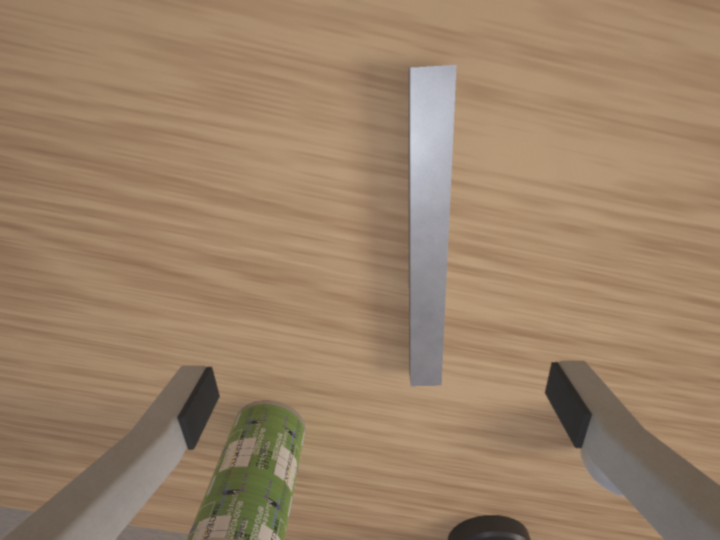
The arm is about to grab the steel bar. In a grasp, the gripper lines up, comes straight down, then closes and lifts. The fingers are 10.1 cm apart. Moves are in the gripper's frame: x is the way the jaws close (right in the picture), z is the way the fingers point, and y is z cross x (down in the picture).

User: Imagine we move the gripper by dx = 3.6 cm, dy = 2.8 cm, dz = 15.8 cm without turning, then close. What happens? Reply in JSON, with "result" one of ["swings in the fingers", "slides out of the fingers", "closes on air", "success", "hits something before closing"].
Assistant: {"result": "success"}

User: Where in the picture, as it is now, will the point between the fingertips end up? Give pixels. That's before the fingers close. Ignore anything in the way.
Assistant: (427, 252)

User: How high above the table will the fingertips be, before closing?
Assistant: 1.0 cm
